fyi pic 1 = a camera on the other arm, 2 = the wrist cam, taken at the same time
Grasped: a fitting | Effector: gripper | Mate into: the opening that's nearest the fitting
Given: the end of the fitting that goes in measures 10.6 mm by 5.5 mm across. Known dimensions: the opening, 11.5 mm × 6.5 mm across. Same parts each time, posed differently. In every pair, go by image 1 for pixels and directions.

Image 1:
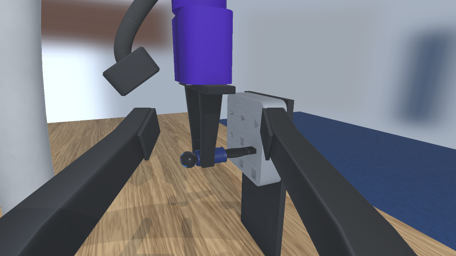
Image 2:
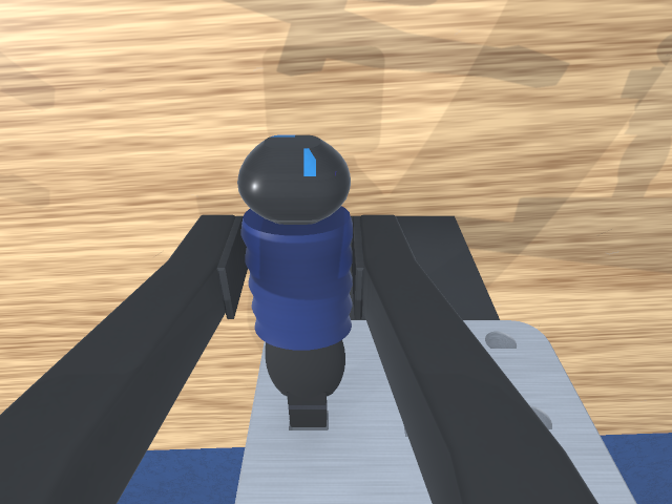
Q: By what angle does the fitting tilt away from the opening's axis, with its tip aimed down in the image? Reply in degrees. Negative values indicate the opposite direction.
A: 0.0
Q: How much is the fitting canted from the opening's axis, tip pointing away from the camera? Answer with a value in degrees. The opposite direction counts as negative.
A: 0.0
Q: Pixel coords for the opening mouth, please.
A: (254, 149)
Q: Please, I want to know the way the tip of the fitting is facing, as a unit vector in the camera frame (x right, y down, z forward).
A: [0.92, -0.09, 0.38]

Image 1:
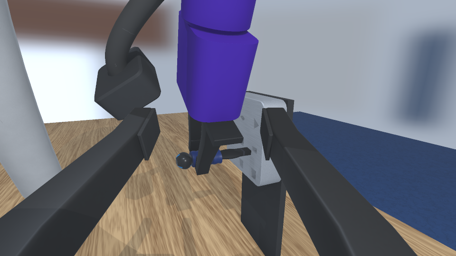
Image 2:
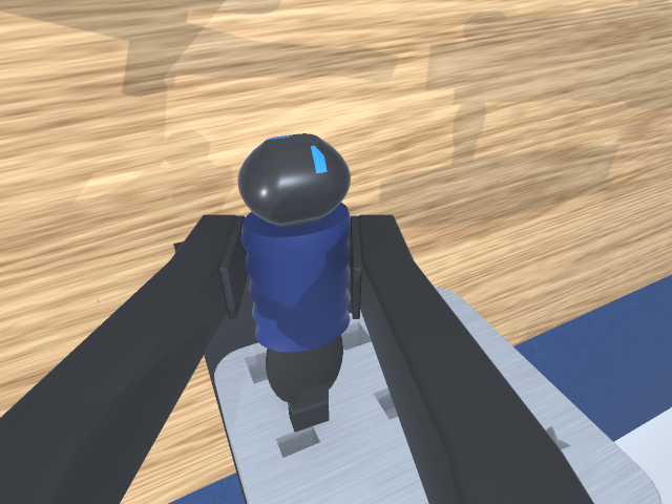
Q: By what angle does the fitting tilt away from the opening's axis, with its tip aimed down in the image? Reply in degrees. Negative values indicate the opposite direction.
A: 0.0
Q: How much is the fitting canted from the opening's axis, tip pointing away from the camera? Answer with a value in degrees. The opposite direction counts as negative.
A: 0.0
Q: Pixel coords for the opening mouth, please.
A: (254, 149)
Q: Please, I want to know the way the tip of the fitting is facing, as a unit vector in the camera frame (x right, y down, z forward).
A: [0.92, -0.09, 0.38]

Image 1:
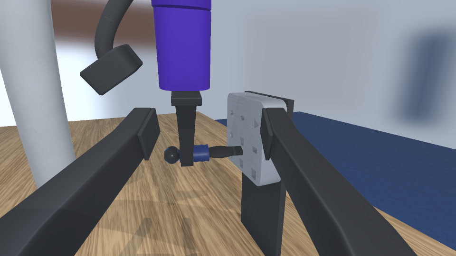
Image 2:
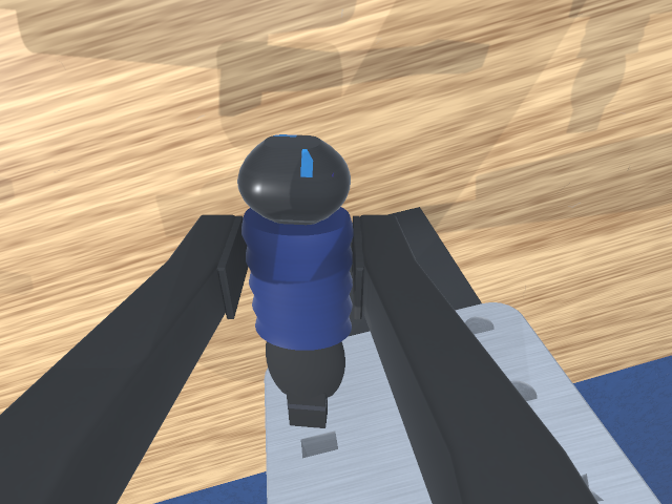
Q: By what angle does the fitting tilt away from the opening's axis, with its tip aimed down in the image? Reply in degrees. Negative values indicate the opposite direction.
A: 4.5
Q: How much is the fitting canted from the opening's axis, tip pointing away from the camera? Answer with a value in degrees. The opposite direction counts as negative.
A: -9.4
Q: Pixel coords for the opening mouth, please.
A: (254, 149)
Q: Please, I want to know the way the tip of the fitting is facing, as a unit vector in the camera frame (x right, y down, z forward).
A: [0.98, -0.04, 0.21]

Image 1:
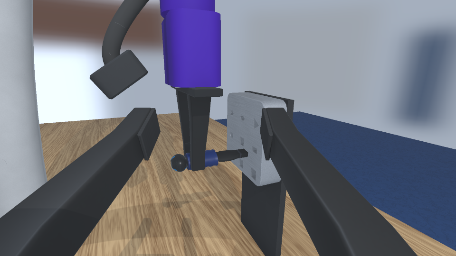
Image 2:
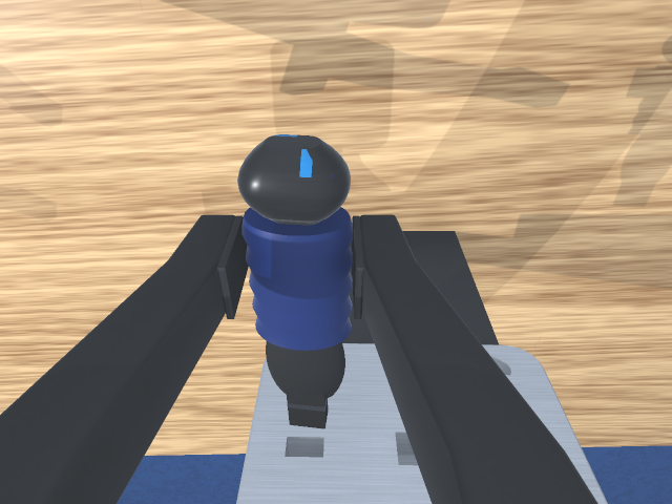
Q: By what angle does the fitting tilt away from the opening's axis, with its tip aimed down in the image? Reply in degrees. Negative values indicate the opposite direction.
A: 0.0
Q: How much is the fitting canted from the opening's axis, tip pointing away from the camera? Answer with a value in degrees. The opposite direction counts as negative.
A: 0.0
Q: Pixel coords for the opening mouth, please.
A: (254, 149)
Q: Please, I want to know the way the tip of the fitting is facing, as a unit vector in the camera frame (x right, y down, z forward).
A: [0.92, -0.09, 0.38]

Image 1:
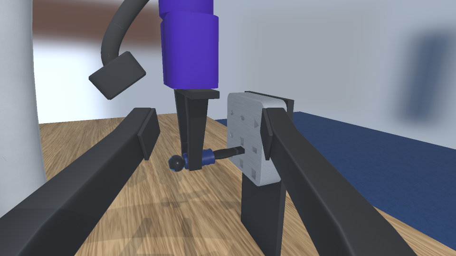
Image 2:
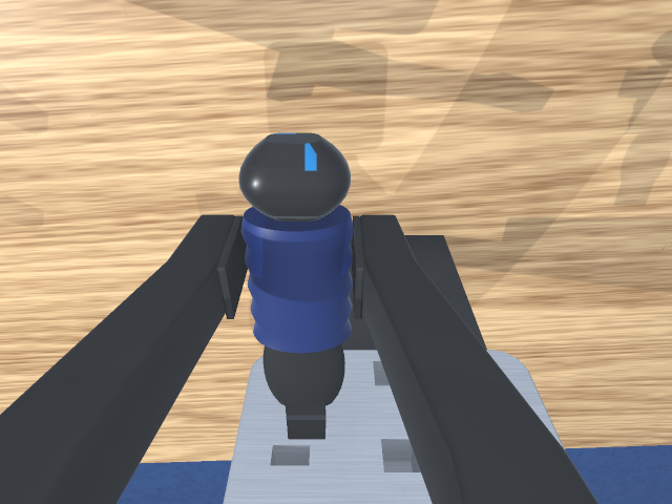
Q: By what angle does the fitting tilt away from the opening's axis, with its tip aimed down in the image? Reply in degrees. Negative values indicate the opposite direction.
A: -3.1
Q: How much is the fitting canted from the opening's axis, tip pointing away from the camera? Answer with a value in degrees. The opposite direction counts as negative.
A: -1.6
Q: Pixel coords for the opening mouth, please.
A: (254, 149)
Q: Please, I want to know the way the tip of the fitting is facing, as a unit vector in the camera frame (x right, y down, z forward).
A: [0.92, -0.15, 0.36]
